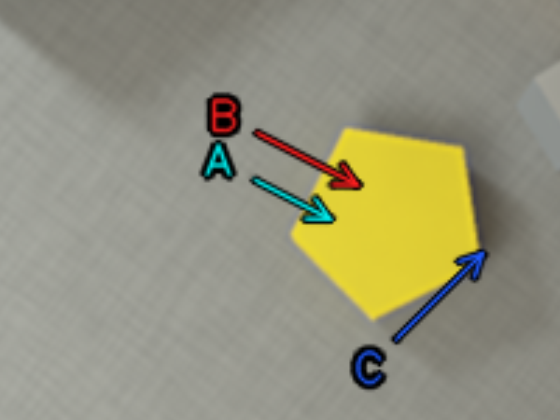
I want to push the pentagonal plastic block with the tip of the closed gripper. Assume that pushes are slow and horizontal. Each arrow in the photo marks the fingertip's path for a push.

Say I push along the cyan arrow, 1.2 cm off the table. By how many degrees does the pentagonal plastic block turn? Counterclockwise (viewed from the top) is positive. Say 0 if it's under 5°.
16
